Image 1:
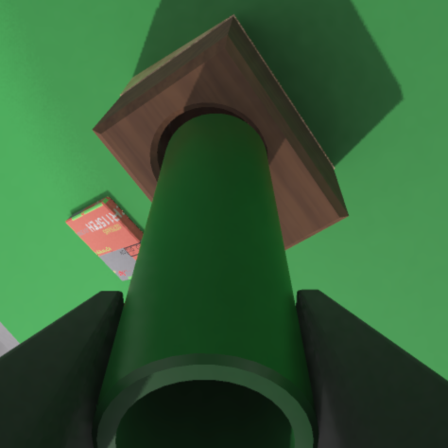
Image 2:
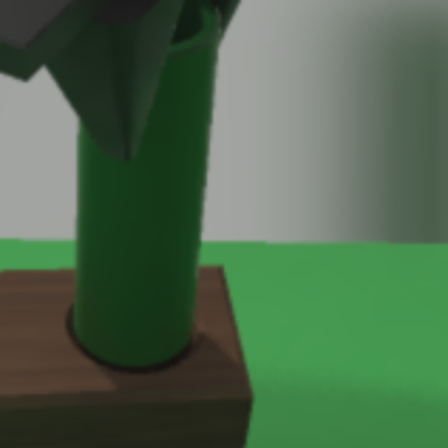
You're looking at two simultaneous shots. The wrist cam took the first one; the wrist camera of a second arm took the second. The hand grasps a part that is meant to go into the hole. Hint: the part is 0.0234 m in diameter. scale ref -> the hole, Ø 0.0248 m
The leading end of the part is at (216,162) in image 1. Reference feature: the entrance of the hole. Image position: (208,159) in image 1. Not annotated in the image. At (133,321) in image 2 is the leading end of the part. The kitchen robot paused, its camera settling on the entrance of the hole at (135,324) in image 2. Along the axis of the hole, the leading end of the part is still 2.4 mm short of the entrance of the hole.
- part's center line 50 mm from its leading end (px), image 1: (210,302)
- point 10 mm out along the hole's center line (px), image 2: (139,286)
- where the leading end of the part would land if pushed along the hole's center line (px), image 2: (133,330)
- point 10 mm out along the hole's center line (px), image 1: (204,177)
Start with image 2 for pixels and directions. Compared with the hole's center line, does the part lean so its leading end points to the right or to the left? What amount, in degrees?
right, 1.6 deg
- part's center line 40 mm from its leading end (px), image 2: (142,166)
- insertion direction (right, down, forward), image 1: [0.06, -0.41, 0.91]
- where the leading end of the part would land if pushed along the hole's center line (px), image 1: (216,158)
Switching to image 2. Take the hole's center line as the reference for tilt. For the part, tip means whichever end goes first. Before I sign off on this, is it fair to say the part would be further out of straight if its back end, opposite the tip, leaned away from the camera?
No
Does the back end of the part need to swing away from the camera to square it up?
Yes
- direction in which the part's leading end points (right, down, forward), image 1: [0.00, -0.41, 0.91]
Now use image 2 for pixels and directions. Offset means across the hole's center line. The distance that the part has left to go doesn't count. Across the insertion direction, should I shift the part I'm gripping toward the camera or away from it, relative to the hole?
I should shift it away from the camera.
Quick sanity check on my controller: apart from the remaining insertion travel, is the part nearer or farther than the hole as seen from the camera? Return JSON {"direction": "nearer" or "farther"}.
{"direction": "nearer"}
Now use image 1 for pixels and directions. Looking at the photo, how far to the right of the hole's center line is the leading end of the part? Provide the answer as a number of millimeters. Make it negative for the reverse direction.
1.8
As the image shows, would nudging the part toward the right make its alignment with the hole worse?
Yes
